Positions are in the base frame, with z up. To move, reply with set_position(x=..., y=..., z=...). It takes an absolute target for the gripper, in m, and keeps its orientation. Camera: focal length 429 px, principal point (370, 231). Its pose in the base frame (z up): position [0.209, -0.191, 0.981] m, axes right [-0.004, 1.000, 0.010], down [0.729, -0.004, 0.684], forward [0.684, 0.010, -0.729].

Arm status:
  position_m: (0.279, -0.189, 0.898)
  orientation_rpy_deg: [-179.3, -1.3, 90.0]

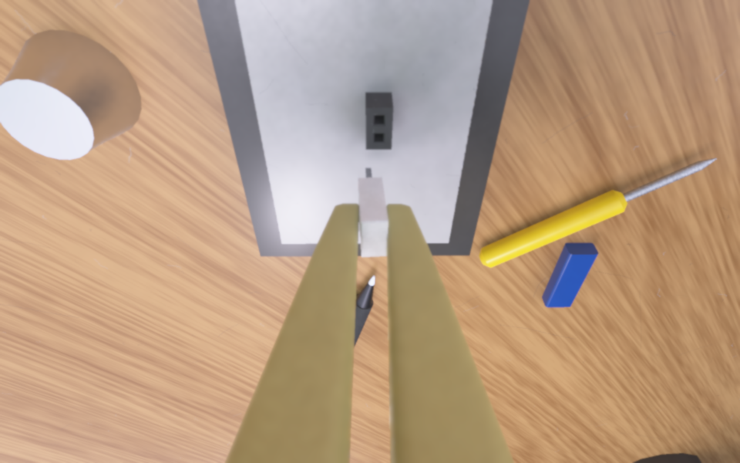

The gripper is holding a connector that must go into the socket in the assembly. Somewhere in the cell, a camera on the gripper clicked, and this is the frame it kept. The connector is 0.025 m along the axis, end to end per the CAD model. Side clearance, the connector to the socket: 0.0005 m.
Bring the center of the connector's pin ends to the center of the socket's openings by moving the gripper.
set_position(x=0.265, y=-0.186, z=0.896)

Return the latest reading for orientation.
[-179.3, -1.3, 90.0]
